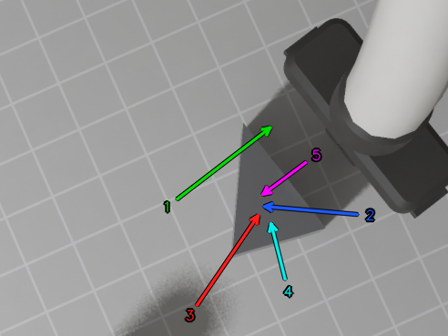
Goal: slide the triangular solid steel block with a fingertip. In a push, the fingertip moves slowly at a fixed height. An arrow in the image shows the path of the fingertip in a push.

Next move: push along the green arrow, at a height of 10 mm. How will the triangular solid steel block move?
It slides, and turns clockwise by about 35° (seen from above).
